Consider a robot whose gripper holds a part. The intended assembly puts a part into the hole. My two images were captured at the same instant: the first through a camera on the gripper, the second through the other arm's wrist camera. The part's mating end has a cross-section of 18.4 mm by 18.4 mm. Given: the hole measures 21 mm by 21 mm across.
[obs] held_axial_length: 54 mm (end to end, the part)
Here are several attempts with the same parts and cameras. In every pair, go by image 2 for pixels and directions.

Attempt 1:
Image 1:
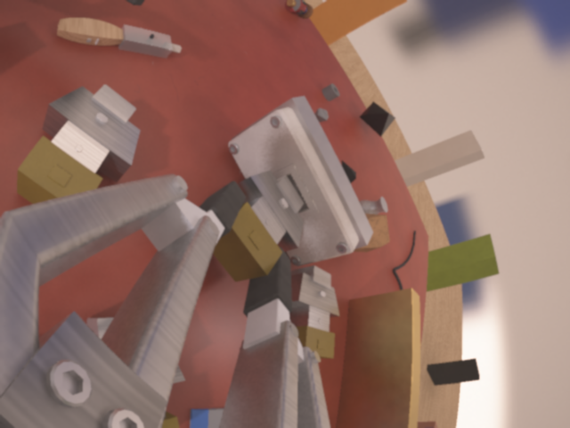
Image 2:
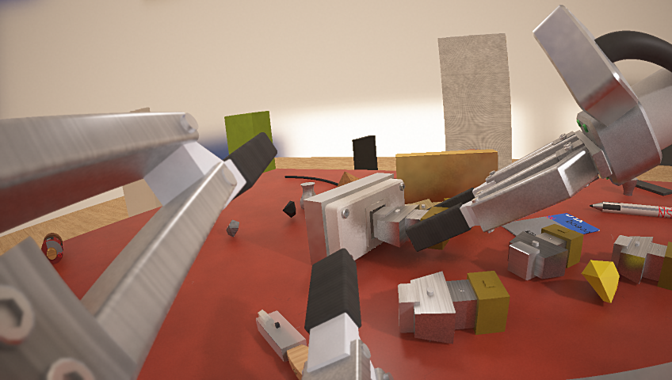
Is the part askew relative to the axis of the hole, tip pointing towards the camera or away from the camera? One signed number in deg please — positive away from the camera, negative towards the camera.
-7
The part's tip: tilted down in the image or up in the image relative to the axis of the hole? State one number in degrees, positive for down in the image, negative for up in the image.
+3
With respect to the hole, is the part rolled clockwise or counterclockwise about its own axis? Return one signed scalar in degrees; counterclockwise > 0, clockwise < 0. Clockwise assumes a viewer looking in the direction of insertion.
0
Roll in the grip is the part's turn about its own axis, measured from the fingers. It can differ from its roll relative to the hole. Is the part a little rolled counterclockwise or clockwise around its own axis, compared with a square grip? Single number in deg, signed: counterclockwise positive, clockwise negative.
-1
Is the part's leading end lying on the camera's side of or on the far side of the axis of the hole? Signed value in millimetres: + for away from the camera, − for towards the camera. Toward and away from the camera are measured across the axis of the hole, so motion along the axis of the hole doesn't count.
-2.7
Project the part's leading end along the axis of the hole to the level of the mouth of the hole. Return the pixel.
[376, 221]

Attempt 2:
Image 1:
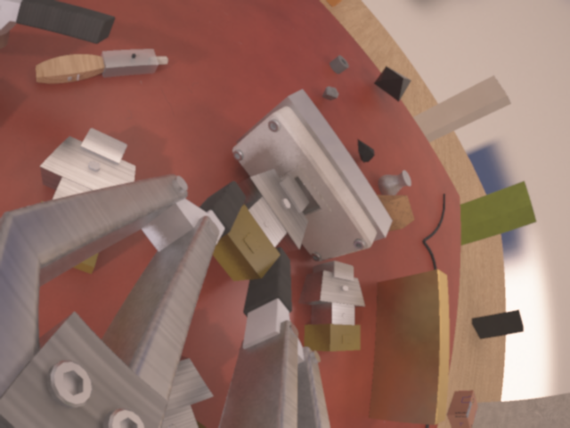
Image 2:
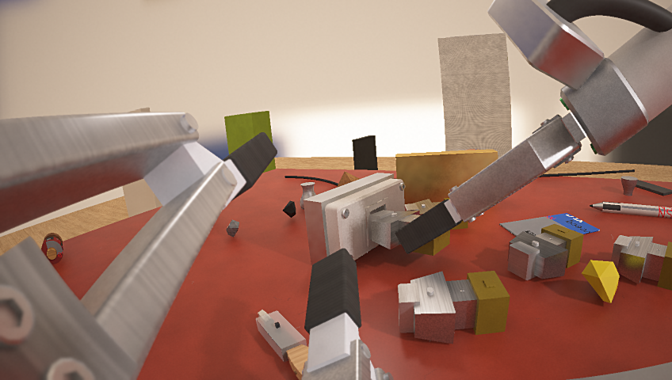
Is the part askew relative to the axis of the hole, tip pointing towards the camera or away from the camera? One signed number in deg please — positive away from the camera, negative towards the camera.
0
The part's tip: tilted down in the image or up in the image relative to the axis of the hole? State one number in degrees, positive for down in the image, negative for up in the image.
0
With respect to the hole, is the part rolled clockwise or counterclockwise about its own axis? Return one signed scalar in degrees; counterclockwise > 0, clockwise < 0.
-5
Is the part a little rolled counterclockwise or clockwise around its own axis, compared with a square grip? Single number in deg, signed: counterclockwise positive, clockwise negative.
0
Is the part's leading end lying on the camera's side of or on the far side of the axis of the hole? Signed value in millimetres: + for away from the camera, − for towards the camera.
-5.2
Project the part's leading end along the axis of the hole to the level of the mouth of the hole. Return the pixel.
[374, 224]

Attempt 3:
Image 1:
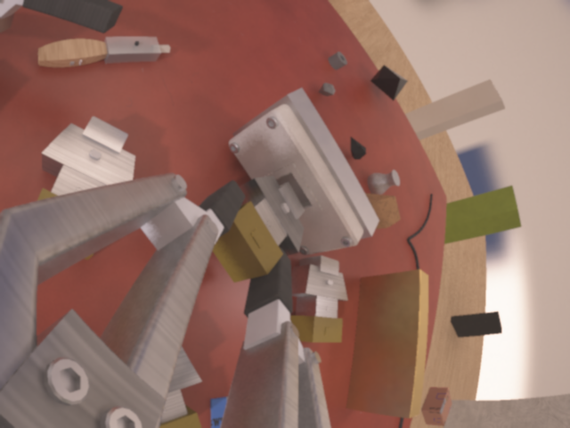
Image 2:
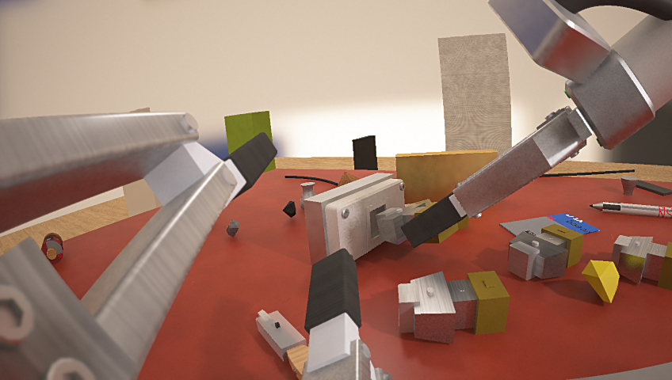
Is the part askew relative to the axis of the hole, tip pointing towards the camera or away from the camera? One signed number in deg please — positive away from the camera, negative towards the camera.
+9
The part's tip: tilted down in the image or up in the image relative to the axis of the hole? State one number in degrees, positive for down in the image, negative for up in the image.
+8
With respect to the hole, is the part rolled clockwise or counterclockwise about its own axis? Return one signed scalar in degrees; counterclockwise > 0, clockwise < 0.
0
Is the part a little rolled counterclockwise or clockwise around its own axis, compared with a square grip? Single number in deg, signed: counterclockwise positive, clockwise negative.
0
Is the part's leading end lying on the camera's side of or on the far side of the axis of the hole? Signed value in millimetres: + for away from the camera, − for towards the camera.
+1.8
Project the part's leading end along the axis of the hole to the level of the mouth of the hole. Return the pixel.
[380, 222]
